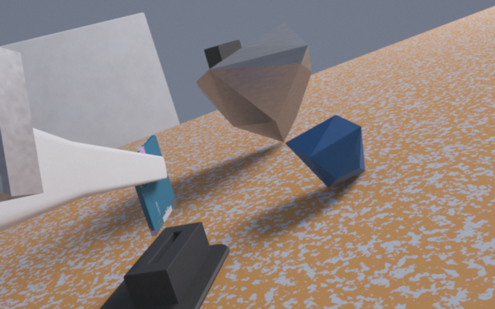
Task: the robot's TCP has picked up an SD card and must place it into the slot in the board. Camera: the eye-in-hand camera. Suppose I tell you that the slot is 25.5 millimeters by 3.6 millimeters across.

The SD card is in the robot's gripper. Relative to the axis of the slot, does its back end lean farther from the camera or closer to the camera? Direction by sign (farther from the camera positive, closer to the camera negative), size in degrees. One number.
-10

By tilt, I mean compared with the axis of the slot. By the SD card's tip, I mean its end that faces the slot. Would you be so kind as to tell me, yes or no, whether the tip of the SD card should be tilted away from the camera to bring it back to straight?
No

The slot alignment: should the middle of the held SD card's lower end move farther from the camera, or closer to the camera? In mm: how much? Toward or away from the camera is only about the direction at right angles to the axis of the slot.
closer, 5 mm

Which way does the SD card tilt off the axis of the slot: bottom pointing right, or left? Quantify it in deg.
left, 1 degree
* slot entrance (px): (165, 246)
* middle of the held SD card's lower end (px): (164, 218)
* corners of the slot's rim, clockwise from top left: (173, 232), (180, 231), (156, 262), (148, 263)
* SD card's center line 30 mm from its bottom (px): (143, 152)
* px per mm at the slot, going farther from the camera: 0.9

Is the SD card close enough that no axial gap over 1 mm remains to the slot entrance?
no
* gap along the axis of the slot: 9 mm
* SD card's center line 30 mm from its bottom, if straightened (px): (140, 149)
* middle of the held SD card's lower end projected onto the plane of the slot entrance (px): (172, 239)
